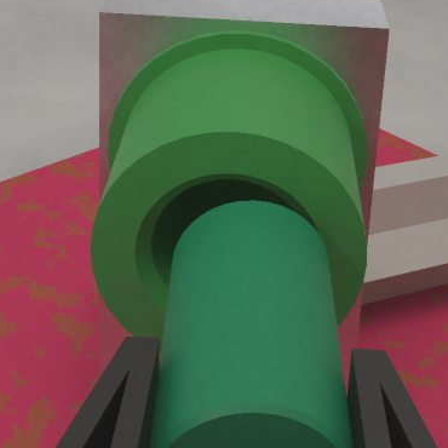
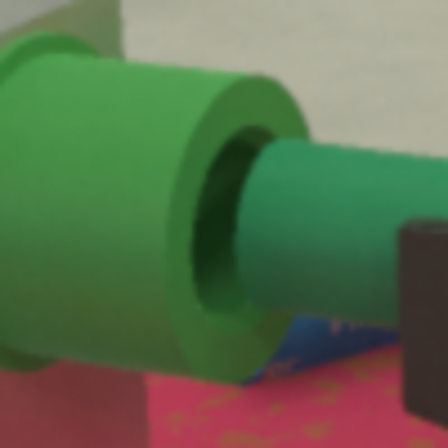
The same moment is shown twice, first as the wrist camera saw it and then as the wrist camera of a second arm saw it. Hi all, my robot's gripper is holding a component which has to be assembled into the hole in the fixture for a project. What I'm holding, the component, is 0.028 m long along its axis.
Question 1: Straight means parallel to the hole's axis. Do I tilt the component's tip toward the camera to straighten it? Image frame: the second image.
No.
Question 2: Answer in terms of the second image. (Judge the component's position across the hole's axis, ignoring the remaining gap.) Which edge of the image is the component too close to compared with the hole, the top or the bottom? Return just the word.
top
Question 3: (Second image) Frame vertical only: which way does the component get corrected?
Toward the bottom
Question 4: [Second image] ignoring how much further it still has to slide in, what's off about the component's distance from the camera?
it's too far
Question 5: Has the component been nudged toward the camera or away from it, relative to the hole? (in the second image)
Away from it
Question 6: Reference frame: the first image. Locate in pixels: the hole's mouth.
[228, 256]
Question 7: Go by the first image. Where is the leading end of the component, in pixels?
[250, 268]
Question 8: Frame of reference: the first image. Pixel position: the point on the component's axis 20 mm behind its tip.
[251, 415]
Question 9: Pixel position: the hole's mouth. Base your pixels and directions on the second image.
[245, 230]
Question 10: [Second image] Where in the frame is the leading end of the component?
[276, 223]
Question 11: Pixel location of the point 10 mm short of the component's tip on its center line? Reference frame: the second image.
[372, 237]
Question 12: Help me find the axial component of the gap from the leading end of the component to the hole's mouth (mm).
2 mm
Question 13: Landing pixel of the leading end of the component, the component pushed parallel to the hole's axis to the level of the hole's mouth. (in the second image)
[257, 221]
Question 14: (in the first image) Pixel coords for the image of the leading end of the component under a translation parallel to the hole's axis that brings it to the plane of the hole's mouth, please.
[250, 257]
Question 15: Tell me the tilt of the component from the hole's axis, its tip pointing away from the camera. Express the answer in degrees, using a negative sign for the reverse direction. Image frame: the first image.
-1
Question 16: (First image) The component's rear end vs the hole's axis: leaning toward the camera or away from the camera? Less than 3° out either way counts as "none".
none
